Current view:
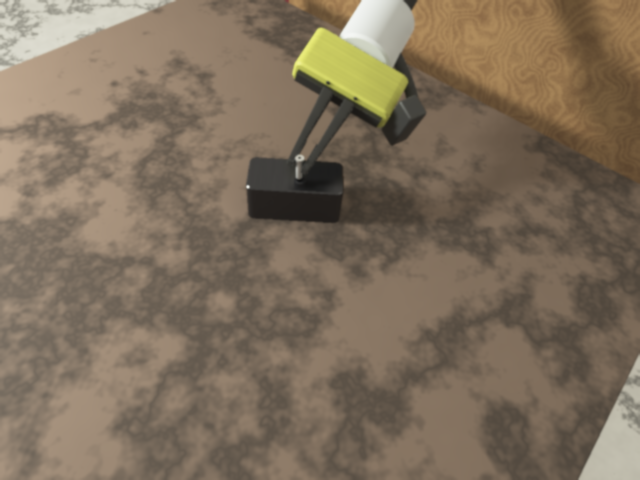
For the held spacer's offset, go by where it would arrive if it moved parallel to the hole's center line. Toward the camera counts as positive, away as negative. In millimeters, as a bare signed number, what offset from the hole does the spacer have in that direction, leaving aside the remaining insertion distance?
-2.3
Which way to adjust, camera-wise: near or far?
Near.
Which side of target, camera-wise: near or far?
Far.
